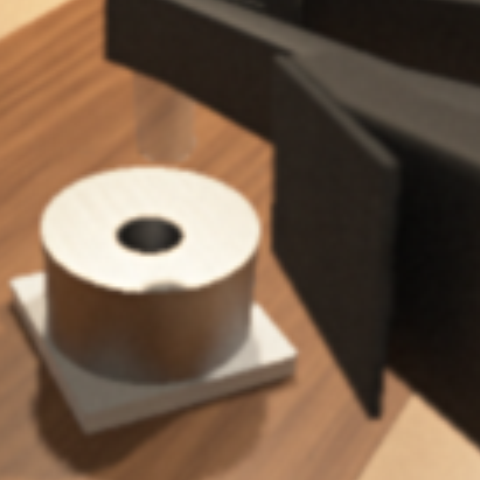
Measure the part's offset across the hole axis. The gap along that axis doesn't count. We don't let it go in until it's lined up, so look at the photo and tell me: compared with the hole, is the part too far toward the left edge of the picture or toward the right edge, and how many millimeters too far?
Toward the right edge, 3.8 mm

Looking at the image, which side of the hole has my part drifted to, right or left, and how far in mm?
Right, 3.8 mm

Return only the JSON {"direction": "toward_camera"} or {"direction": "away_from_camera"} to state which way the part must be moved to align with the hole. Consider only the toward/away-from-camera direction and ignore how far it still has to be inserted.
{"direction": "away_from_camera"}
